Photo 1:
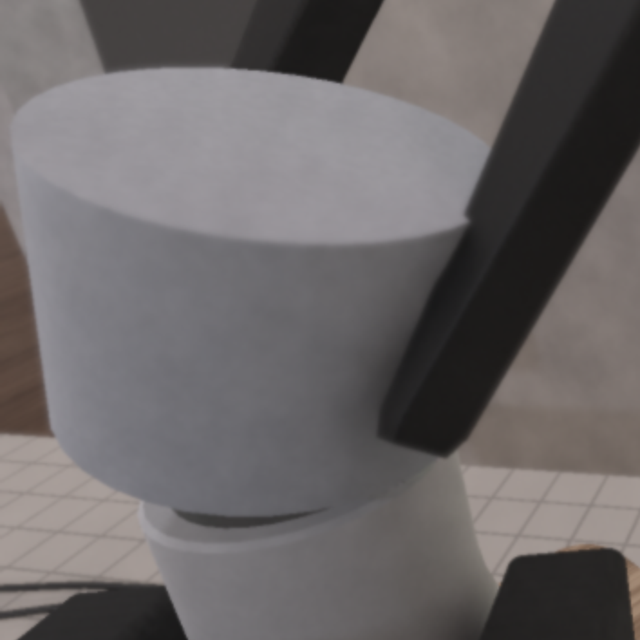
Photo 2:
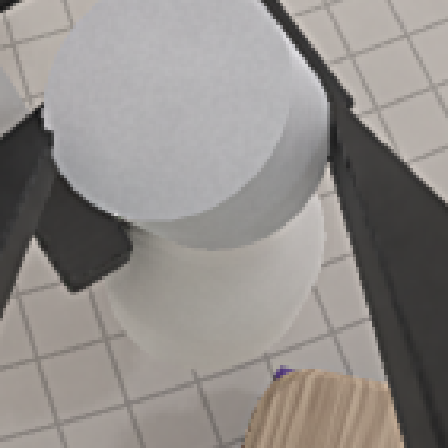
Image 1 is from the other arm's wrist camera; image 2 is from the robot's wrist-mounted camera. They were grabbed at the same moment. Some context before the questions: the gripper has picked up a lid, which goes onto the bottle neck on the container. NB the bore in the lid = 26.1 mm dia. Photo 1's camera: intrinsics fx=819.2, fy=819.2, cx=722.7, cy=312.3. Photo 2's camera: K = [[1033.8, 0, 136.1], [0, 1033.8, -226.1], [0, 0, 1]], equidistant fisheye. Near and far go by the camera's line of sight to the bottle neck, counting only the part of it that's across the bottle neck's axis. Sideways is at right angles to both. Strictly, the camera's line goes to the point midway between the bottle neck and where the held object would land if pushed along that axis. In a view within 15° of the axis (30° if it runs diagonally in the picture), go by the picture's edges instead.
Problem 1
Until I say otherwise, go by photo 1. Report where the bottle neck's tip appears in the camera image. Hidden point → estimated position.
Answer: (303, 454)
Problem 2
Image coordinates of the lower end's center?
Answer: (282, 386)
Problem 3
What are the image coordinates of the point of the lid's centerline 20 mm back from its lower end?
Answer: (289, 162)
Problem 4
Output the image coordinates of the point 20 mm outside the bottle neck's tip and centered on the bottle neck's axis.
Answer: (234, 231)
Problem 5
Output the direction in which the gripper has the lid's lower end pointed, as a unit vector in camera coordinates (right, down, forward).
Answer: [-0.27, 0.84, 0.46]
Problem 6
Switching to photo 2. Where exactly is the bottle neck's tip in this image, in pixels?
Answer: (218, 156)
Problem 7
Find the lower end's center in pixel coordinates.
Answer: (220, 139)
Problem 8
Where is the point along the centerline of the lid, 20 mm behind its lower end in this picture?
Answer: (167, 96)
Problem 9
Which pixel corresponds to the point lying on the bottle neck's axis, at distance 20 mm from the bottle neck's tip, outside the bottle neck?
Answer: (224, 99)
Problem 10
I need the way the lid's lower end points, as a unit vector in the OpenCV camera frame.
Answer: [0.37, 0.55, 0.75]
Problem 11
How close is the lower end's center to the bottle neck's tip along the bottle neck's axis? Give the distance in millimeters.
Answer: 6.6 mm
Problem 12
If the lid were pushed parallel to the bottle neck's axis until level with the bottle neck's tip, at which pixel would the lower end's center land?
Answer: (218, 156)
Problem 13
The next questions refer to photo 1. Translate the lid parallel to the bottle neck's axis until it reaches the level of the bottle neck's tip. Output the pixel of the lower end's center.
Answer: (303, 454)
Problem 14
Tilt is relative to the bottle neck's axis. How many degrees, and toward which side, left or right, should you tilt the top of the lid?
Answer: 13 degrees, left
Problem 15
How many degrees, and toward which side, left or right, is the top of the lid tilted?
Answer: 13 degrees, right
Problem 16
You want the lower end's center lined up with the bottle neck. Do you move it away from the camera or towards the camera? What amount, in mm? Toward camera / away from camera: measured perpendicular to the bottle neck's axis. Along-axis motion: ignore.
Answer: 0.0 mm
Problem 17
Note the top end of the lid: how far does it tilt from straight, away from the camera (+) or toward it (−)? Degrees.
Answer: -15°
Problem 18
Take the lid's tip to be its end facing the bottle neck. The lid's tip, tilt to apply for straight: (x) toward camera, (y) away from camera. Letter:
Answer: x
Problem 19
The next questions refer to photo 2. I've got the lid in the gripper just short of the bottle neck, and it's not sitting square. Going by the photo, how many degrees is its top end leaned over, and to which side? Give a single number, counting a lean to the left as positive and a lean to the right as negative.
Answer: 19°
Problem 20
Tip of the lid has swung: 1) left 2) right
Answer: 2
